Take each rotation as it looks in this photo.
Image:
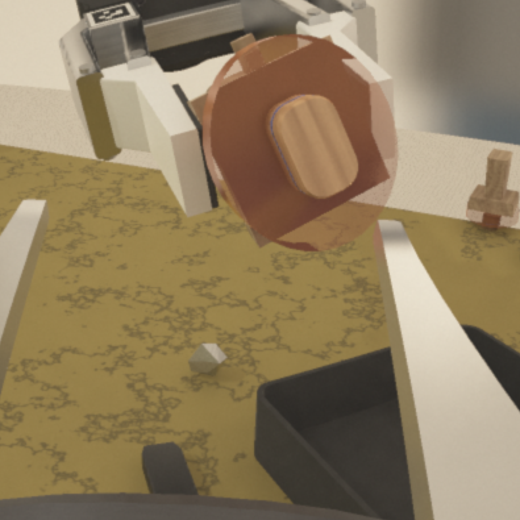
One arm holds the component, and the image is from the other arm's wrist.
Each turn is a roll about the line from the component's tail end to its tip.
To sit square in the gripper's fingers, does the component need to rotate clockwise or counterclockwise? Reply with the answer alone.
clockwise

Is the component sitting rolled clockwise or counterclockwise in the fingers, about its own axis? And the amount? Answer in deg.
11° counterclockwise

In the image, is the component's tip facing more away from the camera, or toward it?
toward
